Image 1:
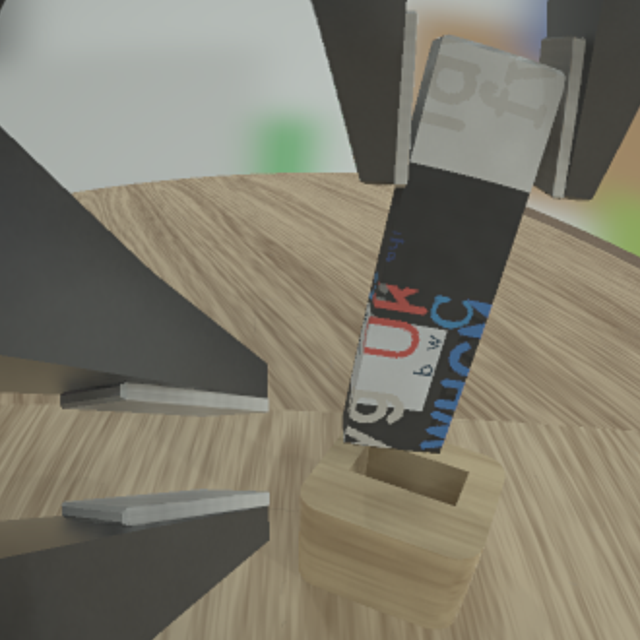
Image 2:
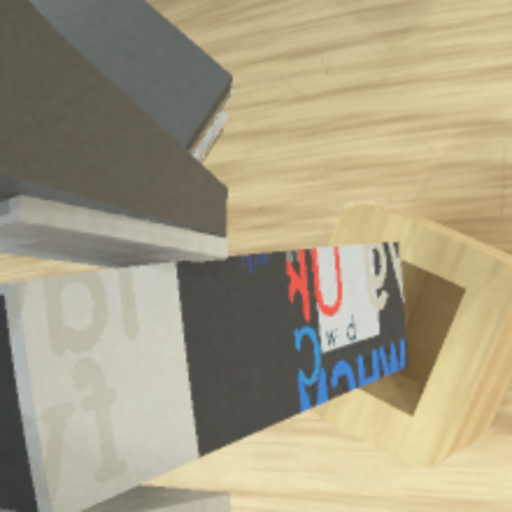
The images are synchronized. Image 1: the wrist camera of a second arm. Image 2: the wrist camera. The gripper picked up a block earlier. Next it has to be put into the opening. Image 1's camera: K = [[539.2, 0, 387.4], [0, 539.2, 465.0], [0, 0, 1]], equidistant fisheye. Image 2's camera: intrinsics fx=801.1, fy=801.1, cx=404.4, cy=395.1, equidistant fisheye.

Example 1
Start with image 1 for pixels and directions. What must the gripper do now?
Tilt the block's rear end 5 degrees left, pivoting on its leading end. Turn it 26 degrees clockwise, as seen from its rear end. Move the block 5.5 mm right and 1.8 mm away from the camera. Then guide it straight in.

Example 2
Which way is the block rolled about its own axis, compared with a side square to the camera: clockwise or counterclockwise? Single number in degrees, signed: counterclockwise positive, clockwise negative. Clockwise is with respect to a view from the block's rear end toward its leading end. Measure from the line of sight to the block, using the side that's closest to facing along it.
16

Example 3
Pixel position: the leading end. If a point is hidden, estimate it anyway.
(389, 438)

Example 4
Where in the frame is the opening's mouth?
(410, 471)

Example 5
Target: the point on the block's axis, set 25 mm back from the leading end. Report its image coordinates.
(421, 327)

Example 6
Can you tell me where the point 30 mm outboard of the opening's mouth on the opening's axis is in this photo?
(436, 345)

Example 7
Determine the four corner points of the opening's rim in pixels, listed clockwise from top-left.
(370, 439), (469, 472), (455, 506), (348, 470)

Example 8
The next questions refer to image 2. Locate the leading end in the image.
(381, 304)

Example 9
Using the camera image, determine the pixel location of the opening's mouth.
(407, 338)

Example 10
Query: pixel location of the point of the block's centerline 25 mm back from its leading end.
(300, 324)

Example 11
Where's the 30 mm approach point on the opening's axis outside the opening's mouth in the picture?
(321, 350)

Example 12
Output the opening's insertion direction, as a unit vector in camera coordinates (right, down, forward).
[0.38, -0.12, 0.92]

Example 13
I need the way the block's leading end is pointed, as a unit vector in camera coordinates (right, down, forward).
[0.40, -0.20, 0.90]

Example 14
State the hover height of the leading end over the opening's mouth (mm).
8.7

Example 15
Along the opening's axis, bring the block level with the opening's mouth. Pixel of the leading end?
(403, 303)

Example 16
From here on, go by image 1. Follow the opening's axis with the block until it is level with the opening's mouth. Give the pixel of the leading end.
(384, 471)
